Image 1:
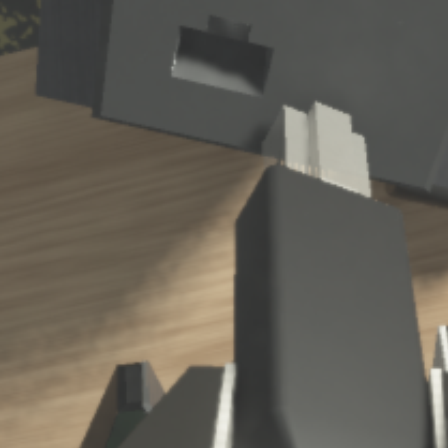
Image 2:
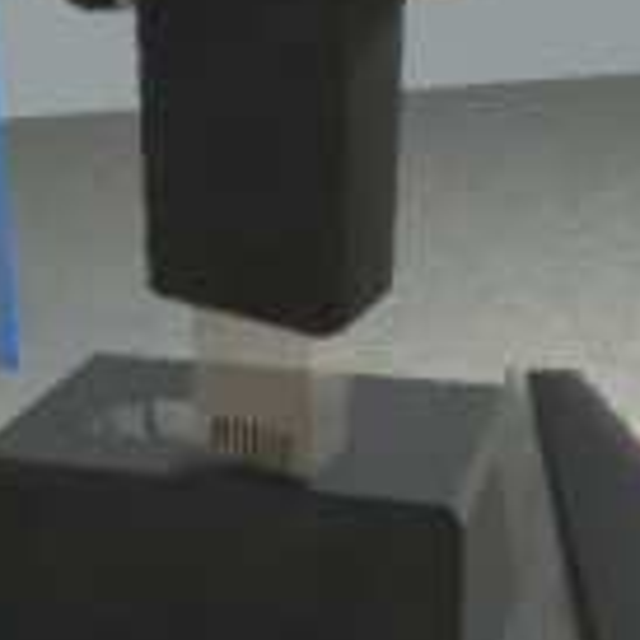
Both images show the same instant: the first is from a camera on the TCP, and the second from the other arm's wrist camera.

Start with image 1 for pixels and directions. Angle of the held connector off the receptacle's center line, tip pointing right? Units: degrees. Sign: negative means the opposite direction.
-3
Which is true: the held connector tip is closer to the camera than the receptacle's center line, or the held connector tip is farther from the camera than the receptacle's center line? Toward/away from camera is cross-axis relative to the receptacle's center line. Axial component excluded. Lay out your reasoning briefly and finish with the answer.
Image 1: tip at (313, 138), receptacle at (222, 62)
Image 2: tip at (269, 445), receptacle at (156, 422)
Let g be the gap along the axis, d the offset away from image 1's camera, and s the offset to the right in image 1
s ≈ 12.3 mm
In image 1 it looks 7.2 mm out along the axis: 0.43 g + 0.9 d - 0.1 s = 7.2
In image 2 it looks -2.6 mm out along the axis: 0.93 g - 0.36 d - 0.09 s = -2.6
Solving: g = 1.7 mm, d = 8.6 mm
Answer: Farther
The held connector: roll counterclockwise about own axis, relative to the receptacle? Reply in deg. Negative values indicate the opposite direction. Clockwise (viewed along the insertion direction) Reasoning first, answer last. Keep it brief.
Across its tip, its midline runs from (273, 123) to (352, 153)
Matched to the receptacle, that would run from (270, 130) to (355, 146)
So it's rolled about 13° clockwise
Answer: -13
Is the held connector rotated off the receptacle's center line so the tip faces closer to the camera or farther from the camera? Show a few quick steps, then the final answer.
If it were straight, the held connector would be seen about 29° from end-on
It's seen about 38° from end-on
Its tail end leans 38 - 29 = 9° farther from the camera, so its tip points closer to the camera
Answer: Closer
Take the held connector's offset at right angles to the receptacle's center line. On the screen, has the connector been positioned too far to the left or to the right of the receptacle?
It has been positioned too far to the right.
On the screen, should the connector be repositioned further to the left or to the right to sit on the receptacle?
It should be repositioned further to the left.
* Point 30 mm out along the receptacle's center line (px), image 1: (203, 192)
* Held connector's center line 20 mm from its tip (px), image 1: (320, 245)
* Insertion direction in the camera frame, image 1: [-0.02, -0.68, 0.73]
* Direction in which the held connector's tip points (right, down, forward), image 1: [-0.06, -0.78, 0.62]
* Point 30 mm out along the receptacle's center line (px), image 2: (137, 108)
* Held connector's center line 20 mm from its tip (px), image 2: (269, 237)
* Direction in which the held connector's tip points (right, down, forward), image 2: [0.02, 0.88, 0.48]
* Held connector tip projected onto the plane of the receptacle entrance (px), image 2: (270, 463)
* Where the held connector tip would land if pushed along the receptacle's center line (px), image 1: (313, 132)
